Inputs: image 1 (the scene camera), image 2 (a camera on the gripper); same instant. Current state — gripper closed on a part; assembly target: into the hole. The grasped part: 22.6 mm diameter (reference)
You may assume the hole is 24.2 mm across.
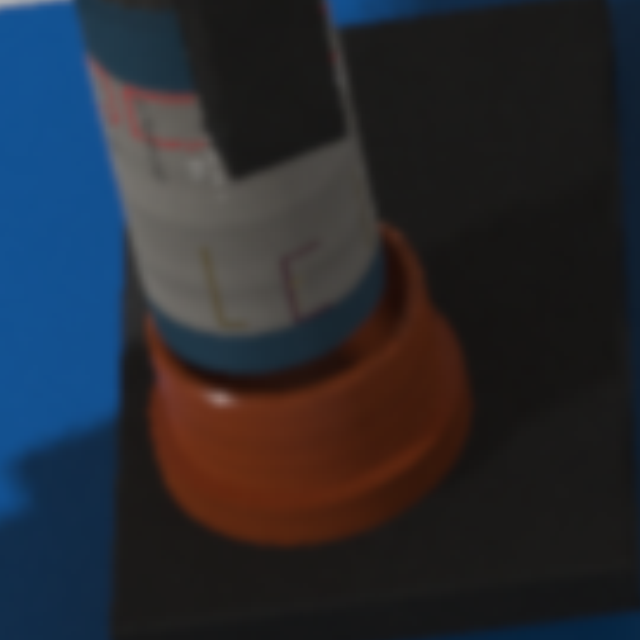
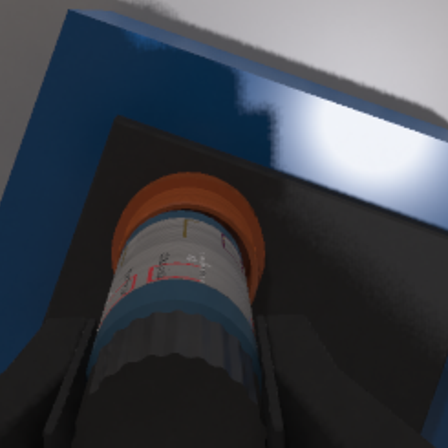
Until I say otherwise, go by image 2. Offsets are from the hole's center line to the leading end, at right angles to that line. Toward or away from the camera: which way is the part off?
Toward the camera

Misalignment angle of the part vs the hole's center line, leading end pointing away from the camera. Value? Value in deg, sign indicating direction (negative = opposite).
-1

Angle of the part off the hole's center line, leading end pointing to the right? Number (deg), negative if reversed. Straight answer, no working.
-1

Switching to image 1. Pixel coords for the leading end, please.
(271, 302)

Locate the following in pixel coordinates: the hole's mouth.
(284, 301)

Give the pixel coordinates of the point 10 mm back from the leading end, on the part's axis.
(253, 226)

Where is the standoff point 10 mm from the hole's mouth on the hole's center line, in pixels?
(265, 227)

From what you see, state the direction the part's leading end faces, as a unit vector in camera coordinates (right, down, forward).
[0.11, 0.79, 0.60]

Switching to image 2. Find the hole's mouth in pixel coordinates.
(186, 274)

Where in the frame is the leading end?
(181, 269)

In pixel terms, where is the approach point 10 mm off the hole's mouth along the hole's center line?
(184, 293)

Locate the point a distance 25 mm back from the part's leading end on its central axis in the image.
(177, 324)

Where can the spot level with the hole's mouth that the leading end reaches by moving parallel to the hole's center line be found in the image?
(181, 266)

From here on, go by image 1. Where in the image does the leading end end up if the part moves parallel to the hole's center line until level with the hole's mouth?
(273, 312)
